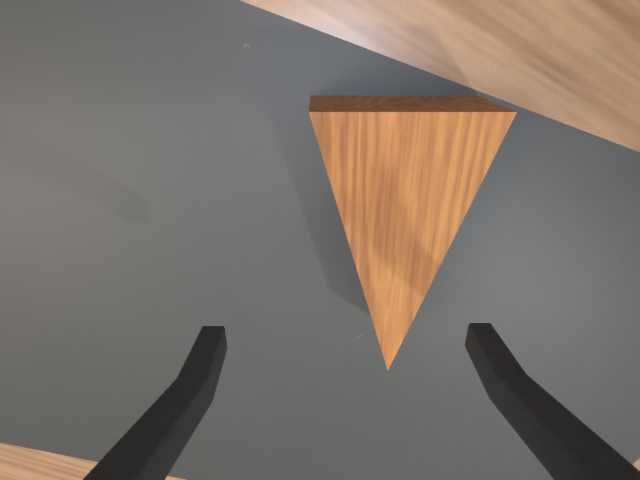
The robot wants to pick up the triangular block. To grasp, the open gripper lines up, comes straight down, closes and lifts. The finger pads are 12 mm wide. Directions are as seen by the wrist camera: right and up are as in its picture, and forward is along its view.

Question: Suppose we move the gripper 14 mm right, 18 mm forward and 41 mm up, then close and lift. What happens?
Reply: It's held firmly, and lifts cleanly.
